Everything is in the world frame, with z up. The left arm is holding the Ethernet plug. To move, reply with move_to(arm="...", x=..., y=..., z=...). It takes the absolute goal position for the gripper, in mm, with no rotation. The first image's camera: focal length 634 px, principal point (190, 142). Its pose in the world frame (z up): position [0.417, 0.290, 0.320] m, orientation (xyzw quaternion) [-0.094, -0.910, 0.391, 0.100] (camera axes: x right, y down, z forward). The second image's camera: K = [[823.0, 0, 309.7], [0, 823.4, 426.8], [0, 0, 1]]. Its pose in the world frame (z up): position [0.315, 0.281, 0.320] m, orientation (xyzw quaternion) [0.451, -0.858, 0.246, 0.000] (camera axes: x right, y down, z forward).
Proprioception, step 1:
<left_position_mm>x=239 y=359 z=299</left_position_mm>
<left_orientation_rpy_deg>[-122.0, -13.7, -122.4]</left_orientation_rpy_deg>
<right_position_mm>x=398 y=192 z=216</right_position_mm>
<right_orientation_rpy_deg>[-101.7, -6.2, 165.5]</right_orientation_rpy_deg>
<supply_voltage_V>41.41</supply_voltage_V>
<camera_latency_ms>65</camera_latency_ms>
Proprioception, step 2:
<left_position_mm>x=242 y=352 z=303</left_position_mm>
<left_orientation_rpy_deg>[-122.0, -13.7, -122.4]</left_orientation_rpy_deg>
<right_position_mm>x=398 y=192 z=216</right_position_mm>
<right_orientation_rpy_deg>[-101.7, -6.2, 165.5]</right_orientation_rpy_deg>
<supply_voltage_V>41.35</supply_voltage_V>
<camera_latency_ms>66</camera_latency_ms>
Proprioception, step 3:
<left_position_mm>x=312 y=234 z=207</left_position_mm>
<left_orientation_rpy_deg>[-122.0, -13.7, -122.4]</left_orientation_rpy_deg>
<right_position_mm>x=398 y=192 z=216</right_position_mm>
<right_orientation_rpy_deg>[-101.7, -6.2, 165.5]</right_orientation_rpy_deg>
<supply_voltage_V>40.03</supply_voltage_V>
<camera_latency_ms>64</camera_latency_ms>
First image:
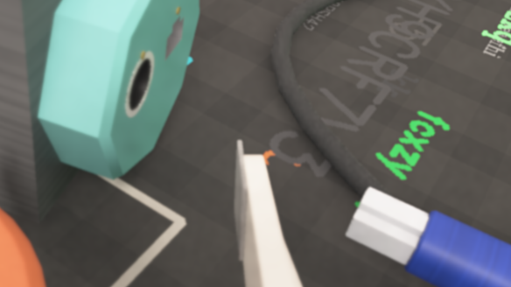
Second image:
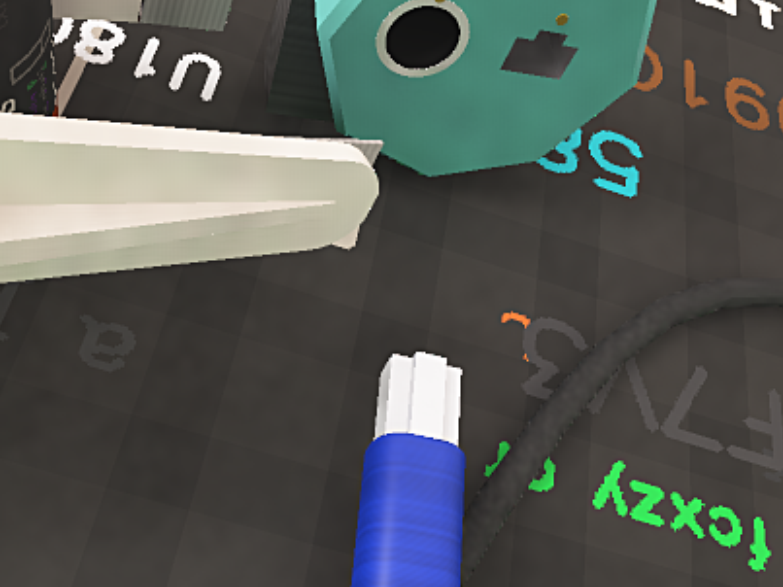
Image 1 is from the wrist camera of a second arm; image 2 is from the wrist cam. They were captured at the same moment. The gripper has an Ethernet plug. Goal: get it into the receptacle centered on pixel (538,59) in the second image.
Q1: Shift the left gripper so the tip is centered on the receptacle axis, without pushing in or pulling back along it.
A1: move_to(arm="left", x=299, y=215, z=223)
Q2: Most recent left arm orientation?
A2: [-122.0, -13.7, -122.4]
